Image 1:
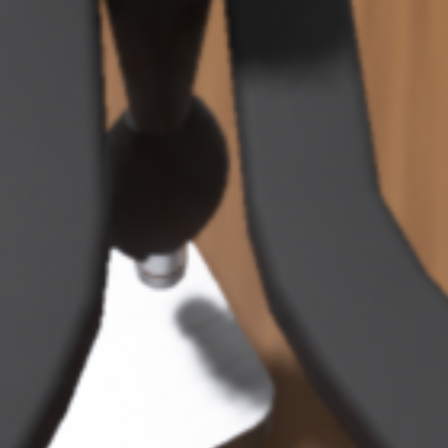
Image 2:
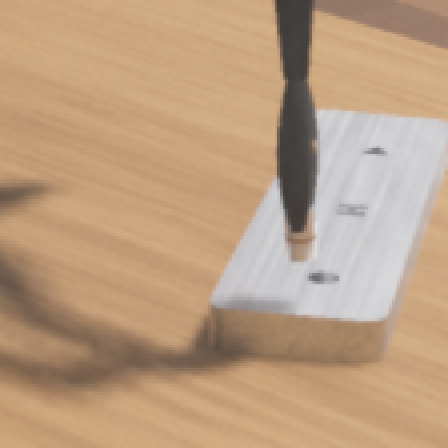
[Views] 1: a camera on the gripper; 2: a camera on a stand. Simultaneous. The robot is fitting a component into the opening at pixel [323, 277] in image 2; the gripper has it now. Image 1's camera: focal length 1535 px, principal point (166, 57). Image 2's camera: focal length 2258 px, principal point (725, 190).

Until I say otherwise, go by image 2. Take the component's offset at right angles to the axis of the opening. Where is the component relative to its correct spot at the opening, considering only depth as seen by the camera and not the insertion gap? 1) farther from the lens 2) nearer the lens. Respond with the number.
2
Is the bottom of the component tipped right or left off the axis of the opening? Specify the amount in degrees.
Right, 4°
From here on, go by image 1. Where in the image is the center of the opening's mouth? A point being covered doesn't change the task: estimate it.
(40, 337)
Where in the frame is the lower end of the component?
(160, 265)
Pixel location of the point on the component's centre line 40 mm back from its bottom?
(158, 6)
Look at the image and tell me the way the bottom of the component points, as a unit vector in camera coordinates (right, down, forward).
[0.00, 0.47, 0.88]
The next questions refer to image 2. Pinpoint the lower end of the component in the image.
(300, 257)
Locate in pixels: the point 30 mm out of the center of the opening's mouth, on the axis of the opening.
(332, 87)
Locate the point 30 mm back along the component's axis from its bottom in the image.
(295, 59)
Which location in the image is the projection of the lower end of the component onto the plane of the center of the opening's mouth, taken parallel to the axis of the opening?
(298, 302)
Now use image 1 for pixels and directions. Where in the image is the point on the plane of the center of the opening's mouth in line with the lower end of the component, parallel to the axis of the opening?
(164, 300)
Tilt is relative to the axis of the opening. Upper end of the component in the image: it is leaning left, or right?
right
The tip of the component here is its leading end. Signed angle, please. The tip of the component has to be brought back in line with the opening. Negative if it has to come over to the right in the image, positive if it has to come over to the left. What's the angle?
-2°
